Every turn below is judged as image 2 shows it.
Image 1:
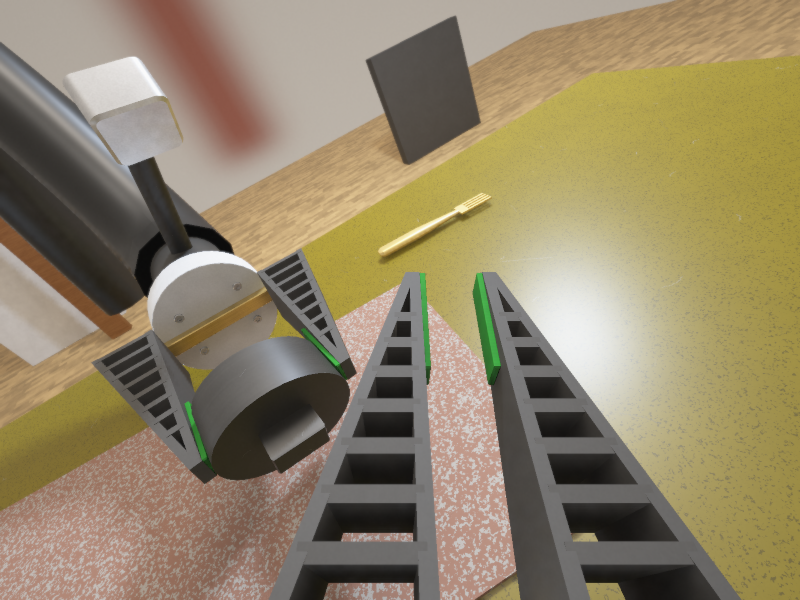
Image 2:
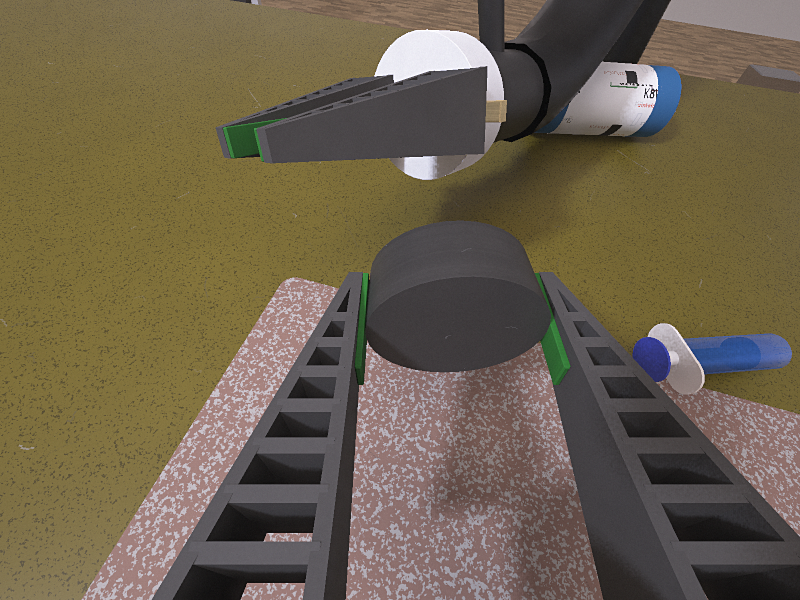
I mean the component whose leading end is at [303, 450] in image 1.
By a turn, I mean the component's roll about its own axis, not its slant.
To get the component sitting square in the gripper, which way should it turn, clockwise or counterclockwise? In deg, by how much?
Clockwise, 6.7°

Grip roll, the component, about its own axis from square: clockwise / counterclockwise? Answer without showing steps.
Counterclockwise
